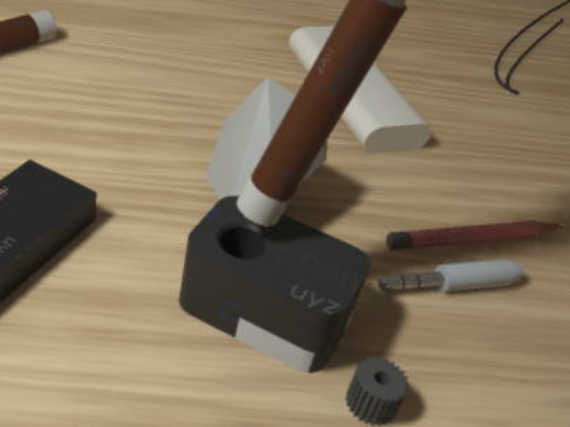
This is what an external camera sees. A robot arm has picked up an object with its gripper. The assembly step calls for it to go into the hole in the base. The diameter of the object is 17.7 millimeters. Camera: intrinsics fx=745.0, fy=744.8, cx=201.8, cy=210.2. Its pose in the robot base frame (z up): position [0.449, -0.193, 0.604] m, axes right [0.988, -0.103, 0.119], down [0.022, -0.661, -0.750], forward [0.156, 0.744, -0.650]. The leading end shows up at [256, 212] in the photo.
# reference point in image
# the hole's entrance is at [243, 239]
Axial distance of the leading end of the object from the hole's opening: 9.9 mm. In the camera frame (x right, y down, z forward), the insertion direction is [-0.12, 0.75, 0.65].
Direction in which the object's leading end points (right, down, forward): [-0.40, 0.75, 0.52]
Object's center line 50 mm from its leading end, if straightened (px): [280, 104]

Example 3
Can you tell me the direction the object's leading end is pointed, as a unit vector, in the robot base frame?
[-0.30, -0.07, -0.95]
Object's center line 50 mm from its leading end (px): [317, 106]

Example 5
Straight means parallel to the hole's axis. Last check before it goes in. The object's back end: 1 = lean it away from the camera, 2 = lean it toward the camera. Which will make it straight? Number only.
2

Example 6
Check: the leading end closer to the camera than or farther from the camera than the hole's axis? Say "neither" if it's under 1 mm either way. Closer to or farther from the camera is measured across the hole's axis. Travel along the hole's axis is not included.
Farther
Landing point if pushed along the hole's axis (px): [252, 230]

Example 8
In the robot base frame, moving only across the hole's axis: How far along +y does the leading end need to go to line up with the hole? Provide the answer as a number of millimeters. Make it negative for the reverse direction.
-5

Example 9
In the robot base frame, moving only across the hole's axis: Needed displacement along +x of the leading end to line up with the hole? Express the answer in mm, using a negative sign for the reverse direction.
-4

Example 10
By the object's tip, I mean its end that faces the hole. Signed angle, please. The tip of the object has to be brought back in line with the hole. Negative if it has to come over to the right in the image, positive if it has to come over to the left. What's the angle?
-15°

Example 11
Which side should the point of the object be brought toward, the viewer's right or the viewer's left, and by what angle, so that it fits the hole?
The viewer's right, 15°

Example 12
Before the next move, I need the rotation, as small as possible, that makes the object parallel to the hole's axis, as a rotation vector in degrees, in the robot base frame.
[4, -17, 0]
